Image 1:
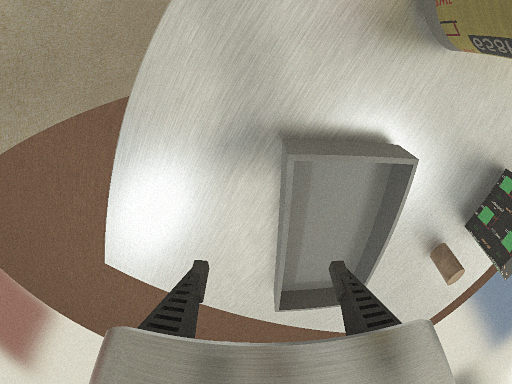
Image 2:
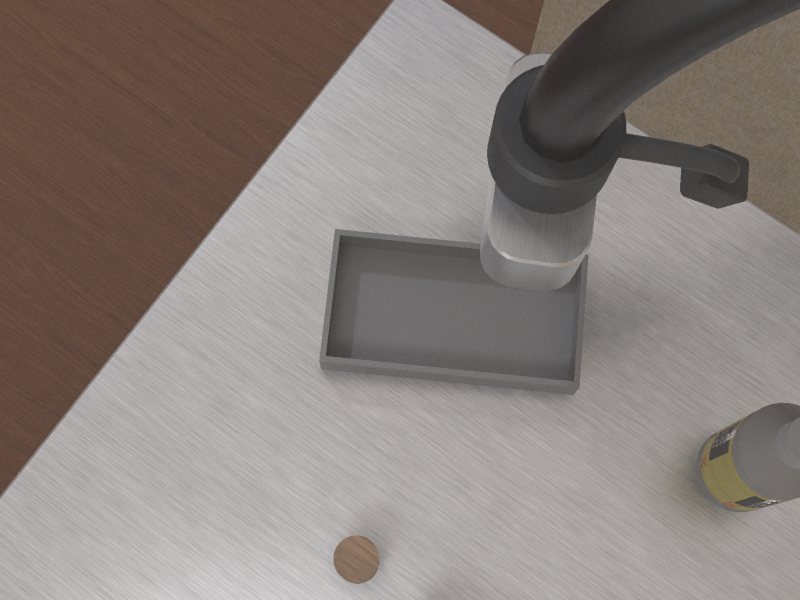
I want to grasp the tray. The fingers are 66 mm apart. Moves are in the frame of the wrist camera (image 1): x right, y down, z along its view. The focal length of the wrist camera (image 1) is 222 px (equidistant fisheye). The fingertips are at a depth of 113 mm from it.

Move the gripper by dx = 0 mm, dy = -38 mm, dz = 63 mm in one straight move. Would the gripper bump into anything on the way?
Yes

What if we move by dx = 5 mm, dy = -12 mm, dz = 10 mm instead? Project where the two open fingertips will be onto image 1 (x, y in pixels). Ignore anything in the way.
(220, 240) and (333, 240)

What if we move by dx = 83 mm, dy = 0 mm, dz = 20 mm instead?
(344, 252) and (418, 245)
